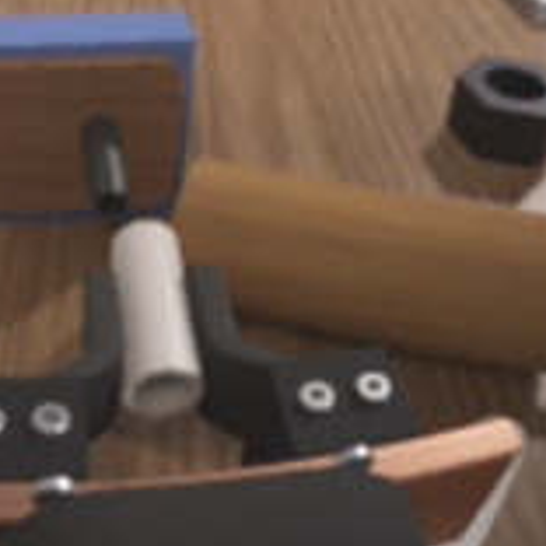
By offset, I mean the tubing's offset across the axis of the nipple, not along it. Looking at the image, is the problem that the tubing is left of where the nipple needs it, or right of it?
It's right of it.
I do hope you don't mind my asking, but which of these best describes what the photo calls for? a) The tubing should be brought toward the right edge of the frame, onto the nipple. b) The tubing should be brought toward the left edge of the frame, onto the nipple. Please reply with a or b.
b
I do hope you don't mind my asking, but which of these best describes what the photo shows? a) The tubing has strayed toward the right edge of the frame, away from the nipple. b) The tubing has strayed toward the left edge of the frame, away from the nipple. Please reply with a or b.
a
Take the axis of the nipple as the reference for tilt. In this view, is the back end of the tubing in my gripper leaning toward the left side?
Yes
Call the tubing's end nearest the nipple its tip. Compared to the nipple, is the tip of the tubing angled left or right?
Right.
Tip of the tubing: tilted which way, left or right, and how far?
2° to the right
